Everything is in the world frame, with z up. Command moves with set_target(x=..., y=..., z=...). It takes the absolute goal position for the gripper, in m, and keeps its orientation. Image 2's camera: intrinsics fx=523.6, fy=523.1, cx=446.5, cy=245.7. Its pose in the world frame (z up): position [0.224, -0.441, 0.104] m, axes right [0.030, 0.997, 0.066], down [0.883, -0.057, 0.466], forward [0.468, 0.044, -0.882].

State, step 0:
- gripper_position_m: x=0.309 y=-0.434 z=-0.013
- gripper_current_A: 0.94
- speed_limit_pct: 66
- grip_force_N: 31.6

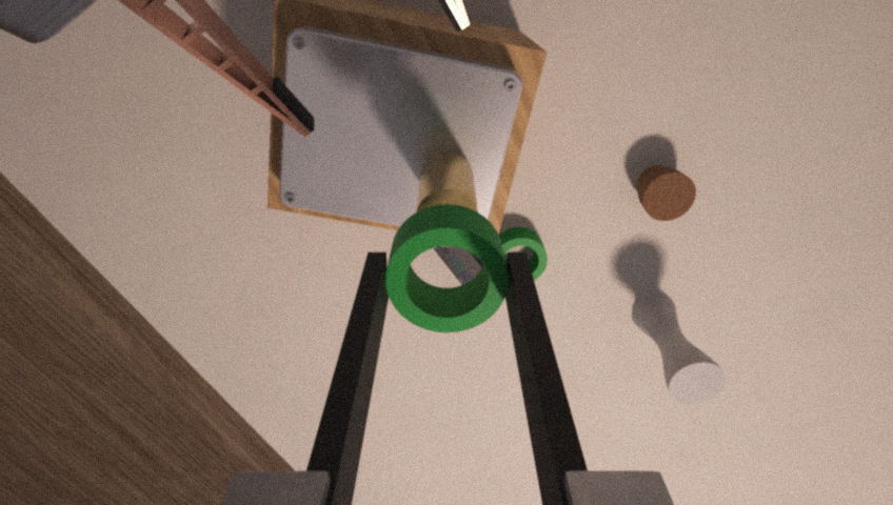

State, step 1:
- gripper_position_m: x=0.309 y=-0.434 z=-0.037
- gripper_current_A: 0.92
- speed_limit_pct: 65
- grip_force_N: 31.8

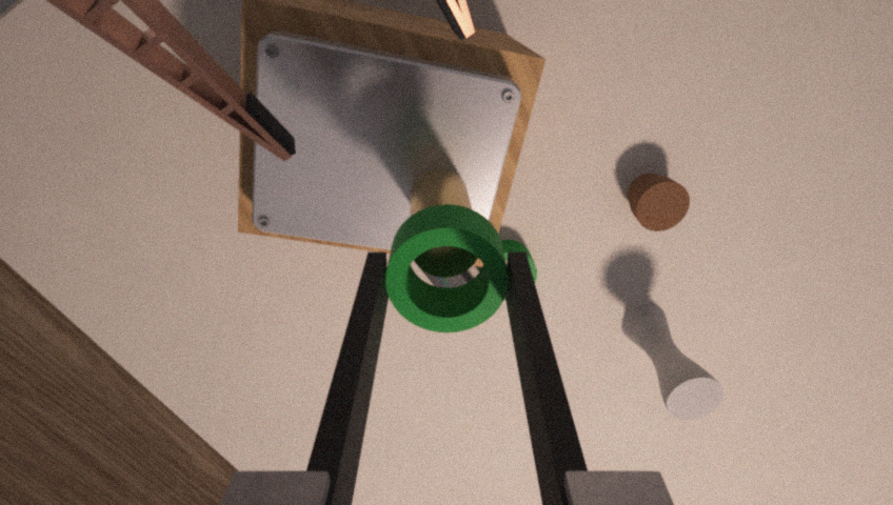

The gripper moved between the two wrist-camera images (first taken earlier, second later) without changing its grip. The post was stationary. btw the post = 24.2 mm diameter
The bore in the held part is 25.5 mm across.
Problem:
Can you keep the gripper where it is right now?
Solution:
set_target(x=0.309, y=-0.434, z=-0.037)
